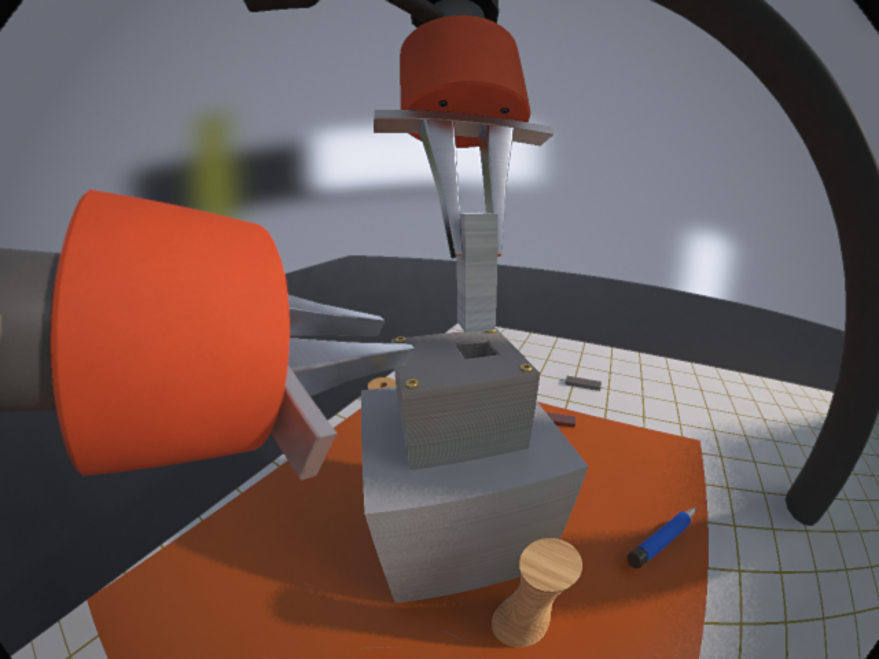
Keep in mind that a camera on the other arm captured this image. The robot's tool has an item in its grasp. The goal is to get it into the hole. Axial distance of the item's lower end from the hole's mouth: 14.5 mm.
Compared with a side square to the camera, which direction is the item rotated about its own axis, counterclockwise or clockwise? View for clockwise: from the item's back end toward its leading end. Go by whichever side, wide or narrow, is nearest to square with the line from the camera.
Counterclockwise
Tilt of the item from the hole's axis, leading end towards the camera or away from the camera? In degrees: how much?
0°
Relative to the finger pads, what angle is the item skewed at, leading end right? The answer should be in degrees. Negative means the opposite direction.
3
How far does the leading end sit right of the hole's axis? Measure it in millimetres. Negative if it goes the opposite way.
-0.8
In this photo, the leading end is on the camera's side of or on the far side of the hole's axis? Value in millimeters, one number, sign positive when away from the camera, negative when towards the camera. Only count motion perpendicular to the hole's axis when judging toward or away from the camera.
-0.8
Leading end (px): [475, 326]
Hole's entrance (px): [476, 348]
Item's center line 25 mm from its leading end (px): [476, 282]
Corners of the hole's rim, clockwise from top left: [456, 344], [487, 340], [498, 354], [465, 358]
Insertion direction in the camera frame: [0.03, 0.92, 0.40]
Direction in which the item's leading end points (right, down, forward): [0.03, 0.92, 0.40]
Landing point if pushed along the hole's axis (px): [475, 349]
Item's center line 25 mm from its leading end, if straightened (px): [476, 282]
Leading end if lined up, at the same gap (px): [477, 325]
